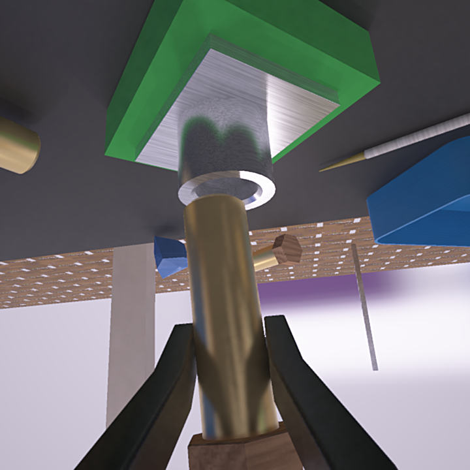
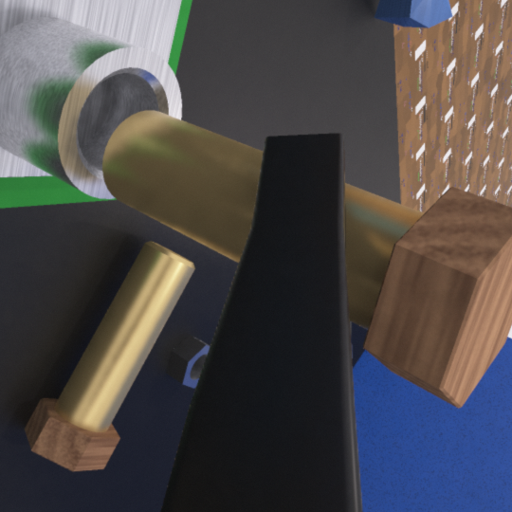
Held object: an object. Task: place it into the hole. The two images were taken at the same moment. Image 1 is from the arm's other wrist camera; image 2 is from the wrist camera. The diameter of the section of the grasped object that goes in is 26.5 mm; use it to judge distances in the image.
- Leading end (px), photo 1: [213, 206]
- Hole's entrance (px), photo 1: [226, 194]
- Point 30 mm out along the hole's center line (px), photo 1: [231, 260]
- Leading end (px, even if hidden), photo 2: [139, 156]
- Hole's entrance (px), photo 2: [125, 126]
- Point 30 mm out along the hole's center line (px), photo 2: [207, 162]
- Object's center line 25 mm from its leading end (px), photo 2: [203, 185]
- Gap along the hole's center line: 0.006 m
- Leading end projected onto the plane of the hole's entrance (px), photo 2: [123, 148]
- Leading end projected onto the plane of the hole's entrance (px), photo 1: [213, 192]
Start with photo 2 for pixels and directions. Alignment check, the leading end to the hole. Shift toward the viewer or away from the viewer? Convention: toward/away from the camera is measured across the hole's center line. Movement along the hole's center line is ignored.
Toward
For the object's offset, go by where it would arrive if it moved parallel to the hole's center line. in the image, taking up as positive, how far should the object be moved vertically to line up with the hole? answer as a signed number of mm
+6 mm
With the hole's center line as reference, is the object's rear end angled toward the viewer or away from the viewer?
Toward
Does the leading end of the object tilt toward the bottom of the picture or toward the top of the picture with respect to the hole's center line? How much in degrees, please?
1° down
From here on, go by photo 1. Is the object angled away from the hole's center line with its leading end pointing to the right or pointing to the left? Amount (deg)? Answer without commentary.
4° left
